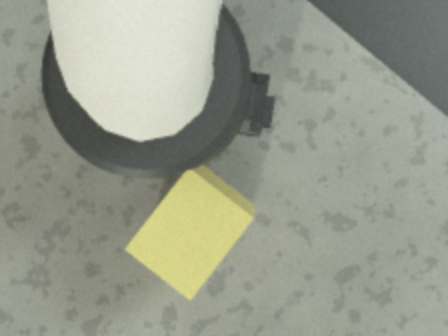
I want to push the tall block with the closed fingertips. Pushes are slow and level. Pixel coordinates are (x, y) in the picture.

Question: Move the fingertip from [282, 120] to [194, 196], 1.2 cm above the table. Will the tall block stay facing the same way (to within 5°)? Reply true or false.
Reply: false
